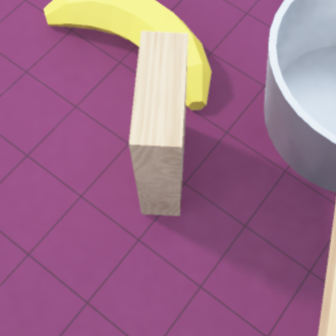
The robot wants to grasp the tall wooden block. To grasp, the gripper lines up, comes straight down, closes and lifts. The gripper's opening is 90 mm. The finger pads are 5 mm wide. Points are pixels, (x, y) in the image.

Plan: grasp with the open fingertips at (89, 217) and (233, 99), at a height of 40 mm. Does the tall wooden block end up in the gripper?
Yes
